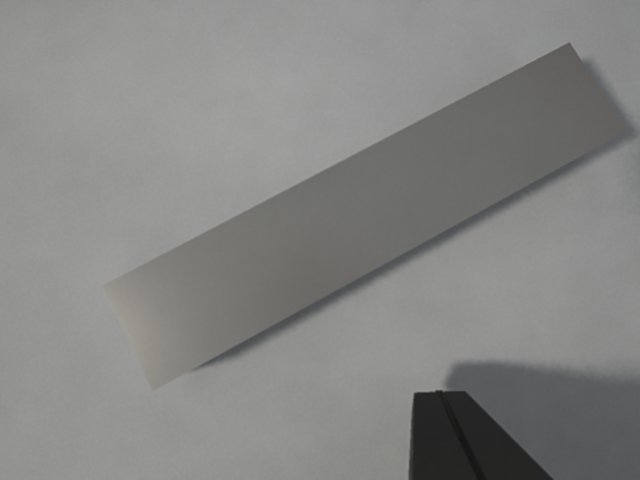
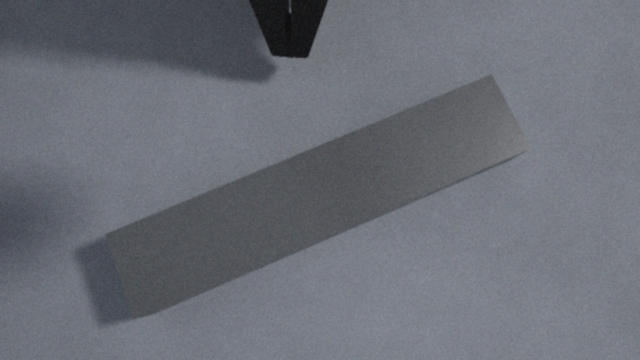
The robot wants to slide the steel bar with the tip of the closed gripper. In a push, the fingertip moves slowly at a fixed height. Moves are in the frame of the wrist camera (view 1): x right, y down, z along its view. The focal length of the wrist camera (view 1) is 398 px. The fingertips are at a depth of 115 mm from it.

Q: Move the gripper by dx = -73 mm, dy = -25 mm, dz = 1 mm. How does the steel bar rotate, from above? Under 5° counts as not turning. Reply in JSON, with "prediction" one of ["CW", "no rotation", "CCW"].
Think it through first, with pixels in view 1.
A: The push goes from [437, 399] to [184, 311].
In view 1, it goes mostly left.
The center of mass is at [370, 211].
The push's line passes below the center of mass.
Pushing left, below the center of mass, turns it clockwise.
Answer: {"prediction": "CW"}
